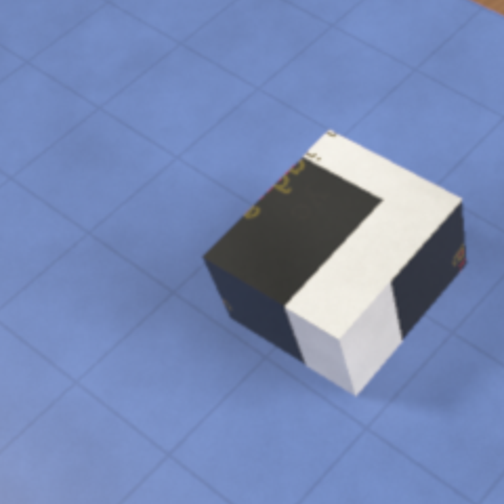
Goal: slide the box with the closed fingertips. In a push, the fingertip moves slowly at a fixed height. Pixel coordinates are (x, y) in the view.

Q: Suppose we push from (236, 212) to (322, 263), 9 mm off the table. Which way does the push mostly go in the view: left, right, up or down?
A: right

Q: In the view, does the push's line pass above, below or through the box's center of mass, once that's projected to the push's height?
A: Through it

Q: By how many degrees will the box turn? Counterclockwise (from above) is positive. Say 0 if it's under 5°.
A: 0
